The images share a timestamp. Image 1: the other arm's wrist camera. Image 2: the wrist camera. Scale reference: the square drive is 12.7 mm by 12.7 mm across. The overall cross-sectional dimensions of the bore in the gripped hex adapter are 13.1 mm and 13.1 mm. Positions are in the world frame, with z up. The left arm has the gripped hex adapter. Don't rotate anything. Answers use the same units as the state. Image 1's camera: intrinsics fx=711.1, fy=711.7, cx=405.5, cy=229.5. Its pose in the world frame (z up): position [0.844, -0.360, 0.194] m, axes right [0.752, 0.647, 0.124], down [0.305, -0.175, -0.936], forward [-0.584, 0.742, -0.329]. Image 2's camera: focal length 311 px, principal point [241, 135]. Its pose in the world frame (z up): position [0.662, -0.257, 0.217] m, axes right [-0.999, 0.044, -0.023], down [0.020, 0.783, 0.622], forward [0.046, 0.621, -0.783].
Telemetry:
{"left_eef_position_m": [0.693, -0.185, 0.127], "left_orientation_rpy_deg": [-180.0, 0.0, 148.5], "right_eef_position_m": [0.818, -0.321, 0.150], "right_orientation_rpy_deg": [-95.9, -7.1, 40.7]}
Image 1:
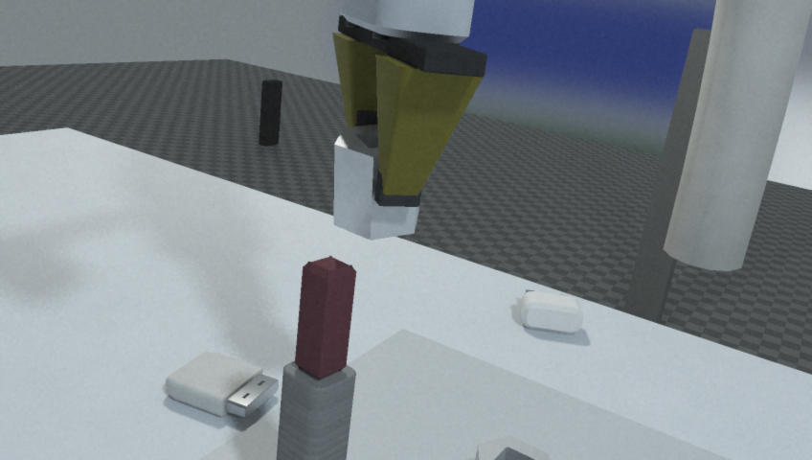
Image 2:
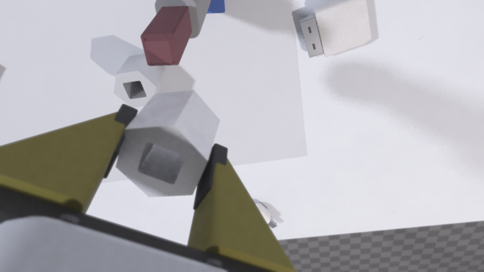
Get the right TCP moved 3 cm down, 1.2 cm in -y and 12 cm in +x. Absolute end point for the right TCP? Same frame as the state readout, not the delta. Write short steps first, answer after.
Now at [0.818, -0.321, 0.150]
Move by [0.120, -0.012, -0.030]
x: 0.818 + 0.120 = 0.938
y: -0.321 - 0.012 = -0.333
z: 0.150 - 0.030 = 0.120
Final answer: [0.938, -0.333, 0.120]
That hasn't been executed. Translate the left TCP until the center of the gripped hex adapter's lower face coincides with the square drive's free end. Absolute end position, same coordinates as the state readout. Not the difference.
[0.699, -0.212, 0.119]
